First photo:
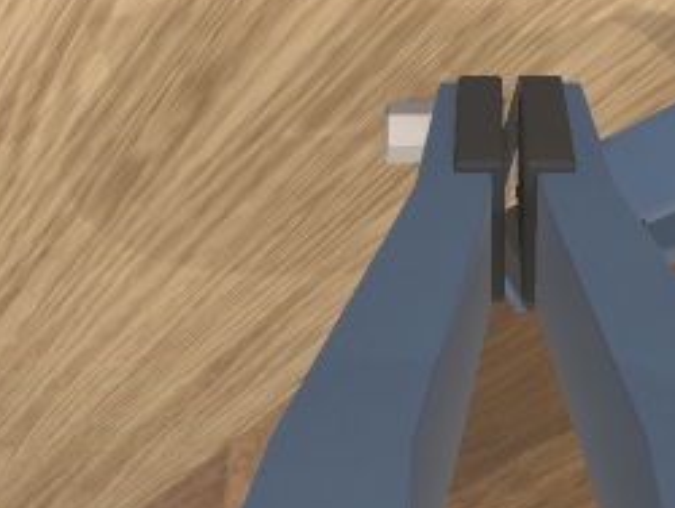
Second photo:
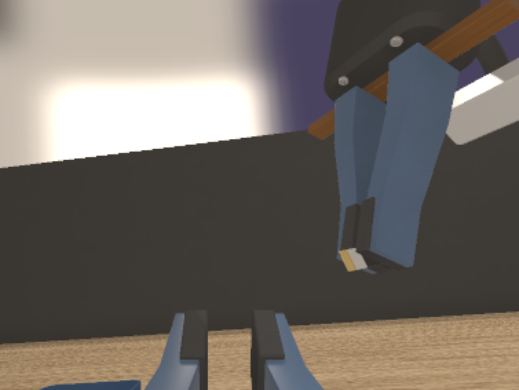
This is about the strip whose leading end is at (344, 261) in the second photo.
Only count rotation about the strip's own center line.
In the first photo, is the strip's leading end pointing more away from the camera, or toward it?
away
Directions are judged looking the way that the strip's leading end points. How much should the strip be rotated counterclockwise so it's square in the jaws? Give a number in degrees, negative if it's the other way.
+15.4
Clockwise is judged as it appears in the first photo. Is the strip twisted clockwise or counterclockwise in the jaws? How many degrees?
clockwise, 15.4 degrees
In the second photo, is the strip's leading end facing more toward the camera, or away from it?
toward
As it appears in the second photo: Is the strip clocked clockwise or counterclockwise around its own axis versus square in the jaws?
counterclockwise
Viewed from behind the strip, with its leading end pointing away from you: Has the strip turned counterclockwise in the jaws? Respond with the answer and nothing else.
no
